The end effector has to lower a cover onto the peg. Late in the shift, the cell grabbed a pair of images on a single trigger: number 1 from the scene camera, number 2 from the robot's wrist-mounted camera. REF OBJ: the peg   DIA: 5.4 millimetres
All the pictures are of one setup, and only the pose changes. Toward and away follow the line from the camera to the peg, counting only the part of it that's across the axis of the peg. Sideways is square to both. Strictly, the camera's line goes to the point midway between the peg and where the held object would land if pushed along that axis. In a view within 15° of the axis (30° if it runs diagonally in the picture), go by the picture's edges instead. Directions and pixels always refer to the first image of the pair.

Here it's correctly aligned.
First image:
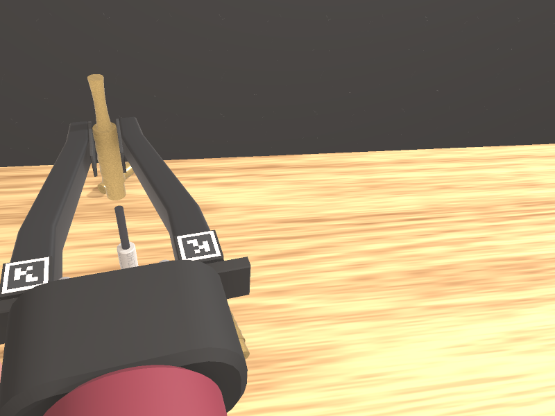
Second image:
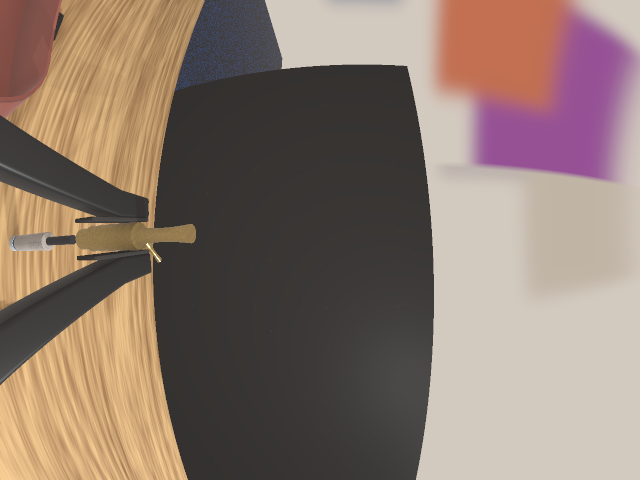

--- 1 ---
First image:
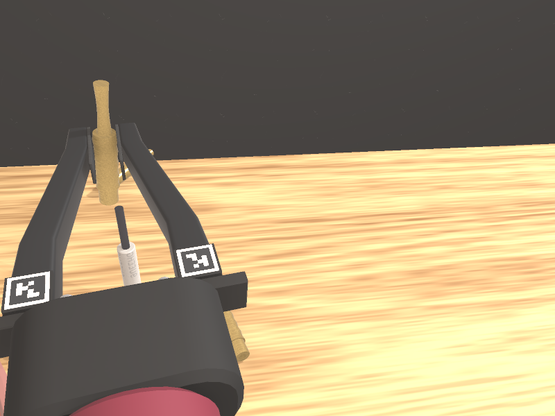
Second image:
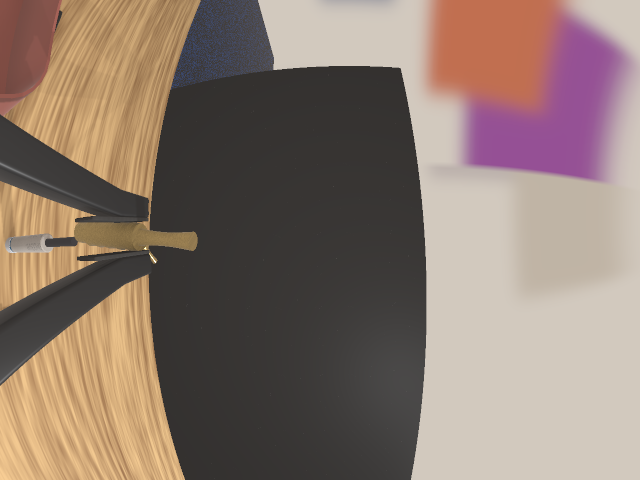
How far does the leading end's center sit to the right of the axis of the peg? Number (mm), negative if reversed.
-4.9

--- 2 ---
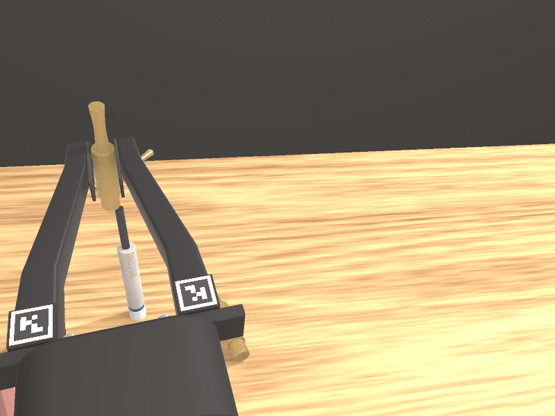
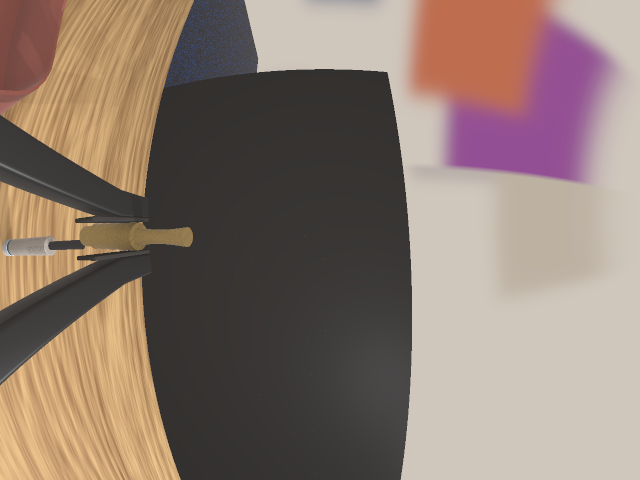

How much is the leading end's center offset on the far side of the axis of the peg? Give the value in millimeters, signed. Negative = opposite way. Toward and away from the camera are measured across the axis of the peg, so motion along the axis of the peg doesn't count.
3.4

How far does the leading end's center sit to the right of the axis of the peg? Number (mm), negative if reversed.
-4.3

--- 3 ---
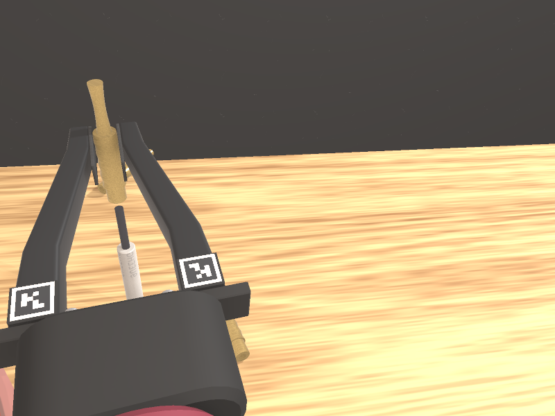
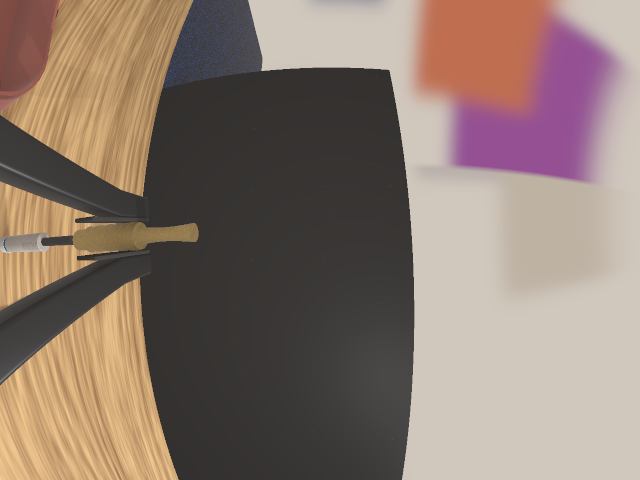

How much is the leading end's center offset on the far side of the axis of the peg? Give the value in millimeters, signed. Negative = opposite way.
-1.3

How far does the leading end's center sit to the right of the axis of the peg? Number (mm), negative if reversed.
0.2

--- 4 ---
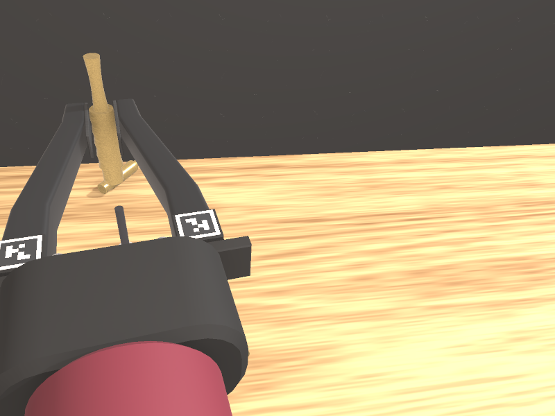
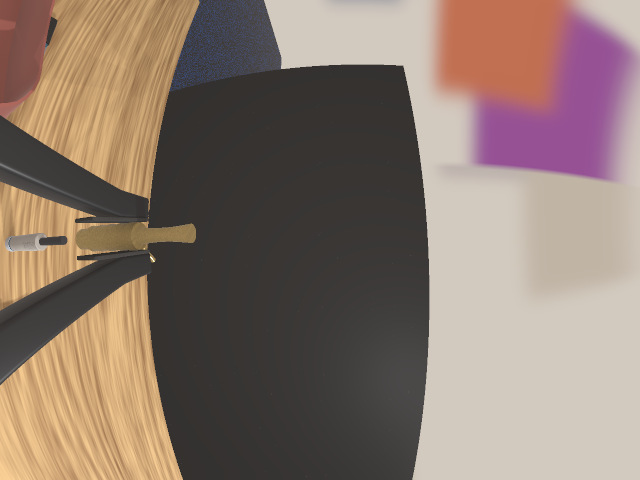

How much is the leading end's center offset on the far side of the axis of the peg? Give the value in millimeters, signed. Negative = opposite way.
0.1

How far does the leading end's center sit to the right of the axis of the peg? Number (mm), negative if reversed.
0.1

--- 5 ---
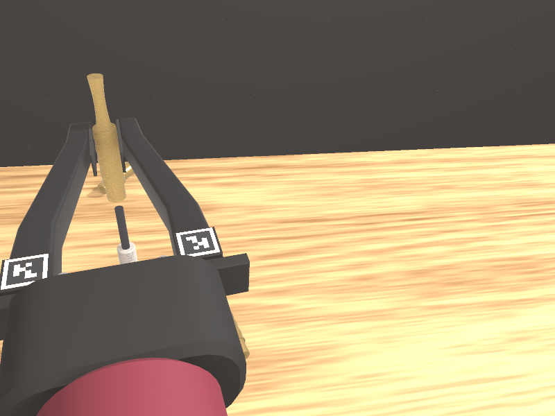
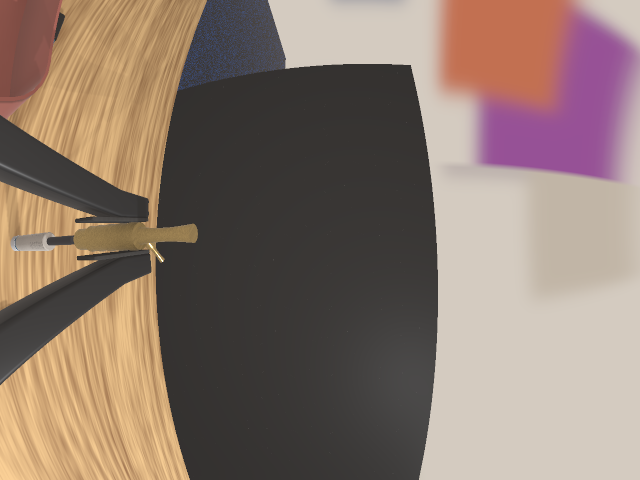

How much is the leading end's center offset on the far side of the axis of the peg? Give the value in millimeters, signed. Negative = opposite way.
-1.6
